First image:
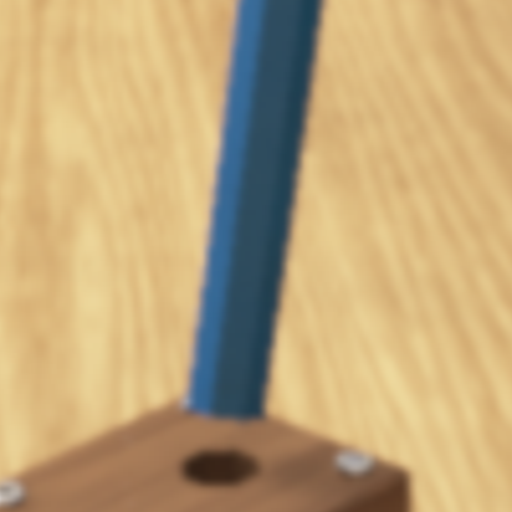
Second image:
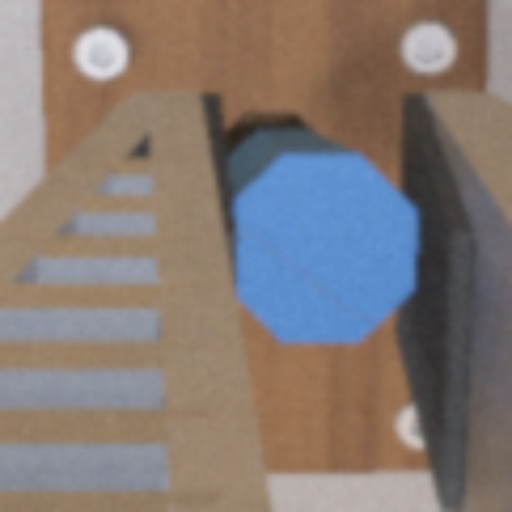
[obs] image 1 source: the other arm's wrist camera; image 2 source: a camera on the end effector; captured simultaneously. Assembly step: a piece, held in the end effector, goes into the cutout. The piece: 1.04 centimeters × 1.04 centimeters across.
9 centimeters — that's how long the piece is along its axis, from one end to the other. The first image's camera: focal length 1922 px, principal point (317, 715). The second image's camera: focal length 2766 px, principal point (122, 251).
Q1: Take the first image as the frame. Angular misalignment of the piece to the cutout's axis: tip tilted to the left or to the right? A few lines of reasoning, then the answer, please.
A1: Tip at (225, 409)
30 mm back along its center line: (257, 176)
If it were straight, that would be at (215, 185)
The difference has a component of 42.6 px to the right
At about 8.1 px/mm, that's 42.6 / 8.1 = 5.3 mm
Its back end leans asin(5.3 / 30) = 10° that way, so its tip points to the left
=> Left
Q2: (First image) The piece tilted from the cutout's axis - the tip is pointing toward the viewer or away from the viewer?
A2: Toward
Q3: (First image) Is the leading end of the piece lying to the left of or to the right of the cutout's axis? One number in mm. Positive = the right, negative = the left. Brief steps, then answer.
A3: Tip at (225, 409), cutout at (220, 467)
Gap along the axis ≈ 8.6 mm
Pushed straight in, it lands at (228, 467)
Its miss has a component of 7.9 px to the right
Scale that way ≈ 7.49 px/mm
Offset = 7.9 / 7.49 = 1.1 mm
=> 1.1
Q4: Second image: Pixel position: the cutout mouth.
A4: (269, 168)
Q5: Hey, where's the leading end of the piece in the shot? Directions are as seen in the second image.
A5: (282, 188)
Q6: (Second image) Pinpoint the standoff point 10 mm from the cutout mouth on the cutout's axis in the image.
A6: (273, 201)
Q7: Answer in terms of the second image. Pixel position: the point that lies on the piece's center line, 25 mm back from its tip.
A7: (289, 200)
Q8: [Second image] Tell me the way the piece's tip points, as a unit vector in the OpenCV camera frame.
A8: [0.03, -0.06, 1.00]
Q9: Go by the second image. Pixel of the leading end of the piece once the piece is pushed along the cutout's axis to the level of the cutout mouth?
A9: (278, 160)
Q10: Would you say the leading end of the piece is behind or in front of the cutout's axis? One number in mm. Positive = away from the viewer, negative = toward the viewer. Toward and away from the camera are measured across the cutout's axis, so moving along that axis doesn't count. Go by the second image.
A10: -0.6
